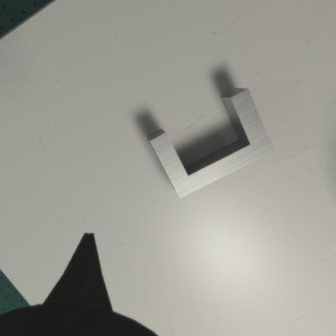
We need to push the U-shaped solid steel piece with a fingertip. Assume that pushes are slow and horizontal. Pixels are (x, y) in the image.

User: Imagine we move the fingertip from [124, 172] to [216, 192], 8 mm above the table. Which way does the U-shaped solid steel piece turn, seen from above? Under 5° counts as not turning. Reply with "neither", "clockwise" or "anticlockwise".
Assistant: anticlockwise

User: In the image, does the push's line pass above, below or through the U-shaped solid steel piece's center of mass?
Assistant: Below it

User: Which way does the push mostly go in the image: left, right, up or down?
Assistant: right
